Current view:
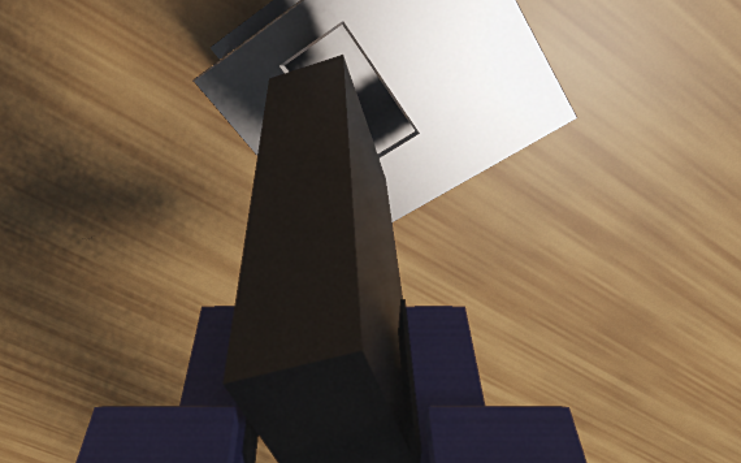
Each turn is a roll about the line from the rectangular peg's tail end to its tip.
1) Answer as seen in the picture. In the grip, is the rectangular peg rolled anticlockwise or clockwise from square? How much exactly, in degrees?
anticlockwise, 18°
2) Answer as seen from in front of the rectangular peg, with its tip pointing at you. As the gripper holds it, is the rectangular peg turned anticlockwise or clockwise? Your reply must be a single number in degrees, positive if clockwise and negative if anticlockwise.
18
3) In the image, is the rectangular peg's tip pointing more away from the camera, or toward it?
away
